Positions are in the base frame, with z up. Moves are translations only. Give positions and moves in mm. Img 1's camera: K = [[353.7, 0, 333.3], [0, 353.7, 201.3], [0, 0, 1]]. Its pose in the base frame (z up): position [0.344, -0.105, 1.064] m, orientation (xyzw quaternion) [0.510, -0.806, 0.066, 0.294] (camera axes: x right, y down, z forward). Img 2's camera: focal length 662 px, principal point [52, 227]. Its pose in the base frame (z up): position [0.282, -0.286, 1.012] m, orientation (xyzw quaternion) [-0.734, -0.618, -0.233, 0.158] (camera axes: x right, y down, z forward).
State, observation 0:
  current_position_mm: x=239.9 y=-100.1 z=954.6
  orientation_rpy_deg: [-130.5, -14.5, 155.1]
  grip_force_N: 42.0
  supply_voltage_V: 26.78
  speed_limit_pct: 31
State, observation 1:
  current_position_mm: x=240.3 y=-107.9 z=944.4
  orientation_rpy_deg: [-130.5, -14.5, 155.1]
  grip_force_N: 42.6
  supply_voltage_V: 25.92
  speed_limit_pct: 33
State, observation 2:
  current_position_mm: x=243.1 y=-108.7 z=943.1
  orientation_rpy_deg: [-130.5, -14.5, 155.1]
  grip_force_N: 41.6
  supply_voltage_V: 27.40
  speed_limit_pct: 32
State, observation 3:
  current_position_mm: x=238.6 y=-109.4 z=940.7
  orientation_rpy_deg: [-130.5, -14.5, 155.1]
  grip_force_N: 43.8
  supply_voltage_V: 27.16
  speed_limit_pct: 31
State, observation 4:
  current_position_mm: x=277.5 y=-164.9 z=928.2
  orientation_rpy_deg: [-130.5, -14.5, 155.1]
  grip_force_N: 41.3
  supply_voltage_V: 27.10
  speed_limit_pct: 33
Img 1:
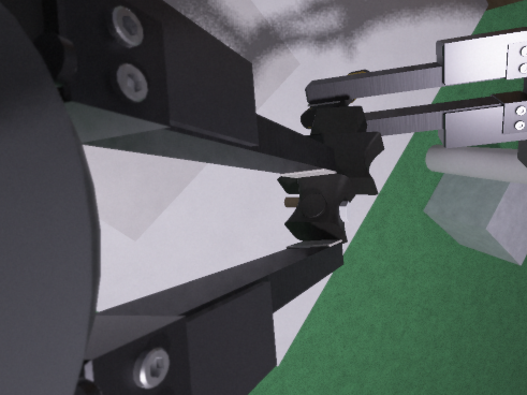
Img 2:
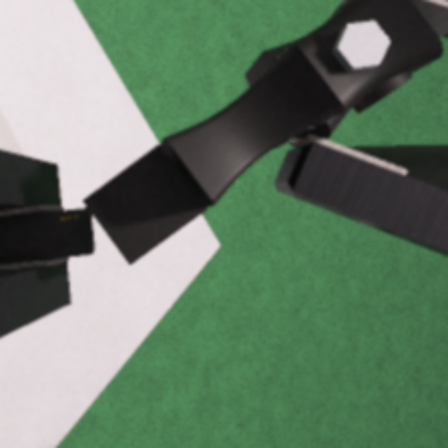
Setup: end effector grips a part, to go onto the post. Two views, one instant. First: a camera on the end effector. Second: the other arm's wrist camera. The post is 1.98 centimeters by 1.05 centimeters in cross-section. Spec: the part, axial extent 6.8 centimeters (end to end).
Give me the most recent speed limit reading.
33%
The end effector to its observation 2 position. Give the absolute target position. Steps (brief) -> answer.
Now at x=277.5 y=-164.9 z=928.2
Move by x=-34.4 y=56.2 z=14.9
x: 277.5 - 34.4 = 243.1
y: -164.9 + 56.2 = -108.7
z: 928.2 + 14.9 = 943.1
Answer: x=243.1 y=-108.7 z=943.1
